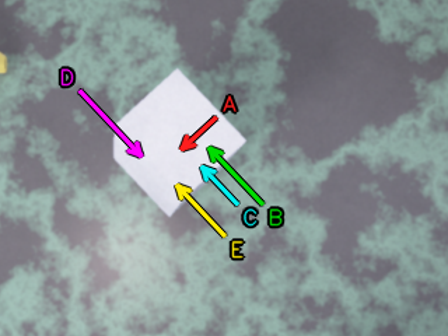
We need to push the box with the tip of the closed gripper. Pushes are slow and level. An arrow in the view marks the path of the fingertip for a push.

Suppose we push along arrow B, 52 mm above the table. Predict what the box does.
It slides, and turns counterclockwise by about 20° (seen from above).
